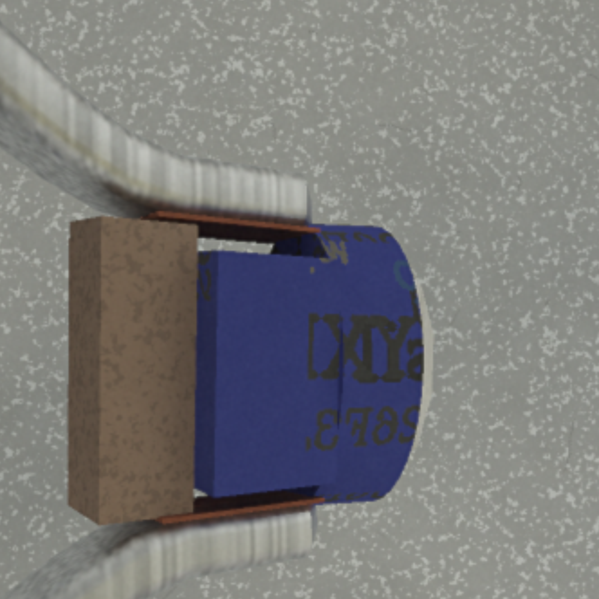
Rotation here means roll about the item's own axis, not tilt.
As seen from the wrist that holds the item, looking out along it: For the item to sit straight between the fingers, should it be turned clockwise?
no
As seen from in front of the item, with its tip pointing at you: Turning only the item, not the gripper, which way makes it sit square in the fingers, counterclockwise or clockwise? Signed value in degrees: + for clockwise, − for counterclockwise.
4.5
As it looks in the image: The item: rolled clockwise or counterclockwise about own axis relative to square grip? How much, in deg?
clockwise, 4.5 degrees
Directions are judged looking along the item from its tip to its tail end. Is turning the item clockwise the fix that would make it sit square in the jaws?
yes
